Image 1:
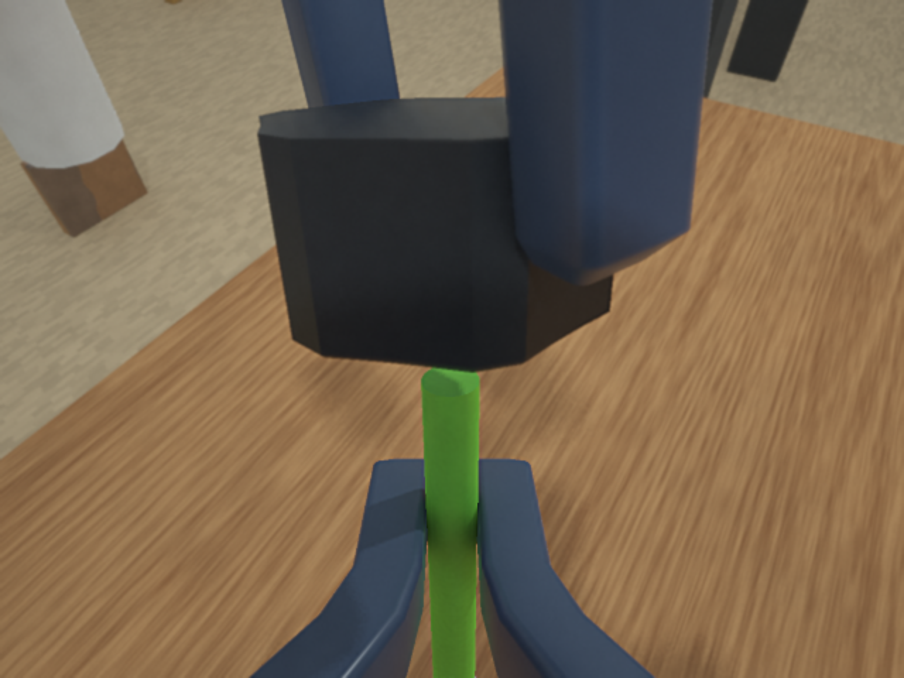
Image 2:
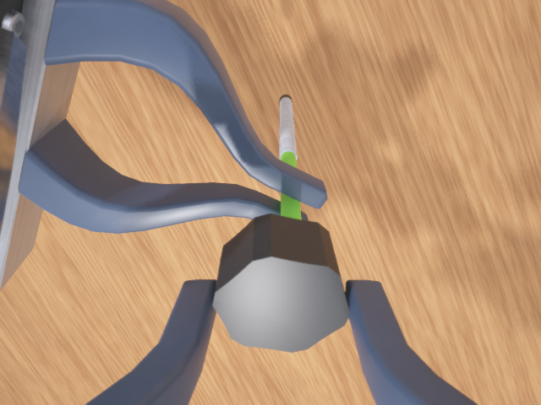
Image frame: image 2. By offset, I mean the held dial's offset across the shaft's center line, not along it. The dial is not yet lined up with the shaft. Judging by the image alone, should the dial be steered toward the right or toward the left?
Toward the right
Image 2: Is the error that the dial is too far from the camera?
No
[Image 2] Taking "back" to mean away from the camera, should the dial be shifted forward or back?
back
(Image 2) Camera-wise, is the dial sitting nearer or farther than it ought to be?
nearer
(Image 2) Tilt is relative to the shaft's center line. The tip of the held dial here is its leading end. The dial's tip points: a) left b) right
a
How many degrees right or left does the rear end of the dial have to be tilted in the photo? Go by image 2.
2.1° left.
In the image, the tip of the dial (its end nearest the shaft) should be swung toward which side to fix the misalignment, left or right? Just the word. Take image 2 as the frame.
right
